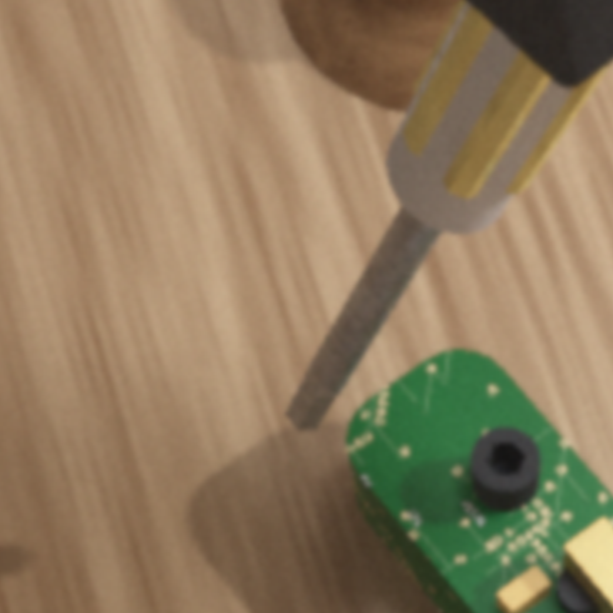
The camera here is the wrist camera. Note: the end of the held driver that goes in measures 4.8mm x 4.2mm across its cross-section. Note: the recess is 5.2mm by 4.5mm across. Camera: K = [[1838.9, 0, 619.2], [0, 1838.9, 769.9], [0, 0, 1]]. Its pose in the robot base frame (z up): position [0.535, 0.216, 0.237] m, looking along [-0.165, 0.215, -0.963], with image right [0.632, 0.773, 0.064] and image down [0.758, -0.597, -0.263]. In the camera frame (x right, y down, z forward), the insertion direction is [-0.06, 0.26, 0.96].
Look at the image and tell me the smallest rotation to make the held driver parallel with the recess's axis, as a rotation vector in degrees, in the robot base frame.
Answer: [16, -12, 0]
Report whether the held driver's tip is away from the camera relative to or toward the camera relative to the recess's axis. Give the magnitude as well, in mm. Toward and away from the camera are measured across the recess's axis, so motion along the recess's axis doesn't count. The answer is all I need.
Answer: 5 mm away
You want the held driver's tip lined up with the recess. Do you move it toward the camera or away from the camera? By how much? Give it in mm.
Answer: 5 mm toward
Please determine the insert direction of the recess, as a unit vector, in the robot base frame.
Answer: [0.00, 0.00, -1.00]
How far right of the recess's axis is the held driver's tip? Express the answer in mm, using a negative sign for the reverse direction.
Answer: -24
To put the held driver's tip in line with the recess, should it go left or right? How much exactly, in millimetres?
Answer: 24 mm right
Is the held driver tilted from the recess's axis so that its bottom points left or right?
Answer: Left
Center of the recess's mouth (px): (505, 458)
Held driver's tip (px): (303, 414)
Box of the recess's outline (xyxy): [486, 441, 525, 476]
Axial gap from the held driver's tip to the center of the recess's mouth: 6 mm
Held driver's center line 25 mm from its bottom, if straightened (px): (280, 311)
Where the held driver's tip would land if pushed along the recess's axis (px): (308, 436)
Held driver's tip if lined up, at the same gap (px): (506, 437)
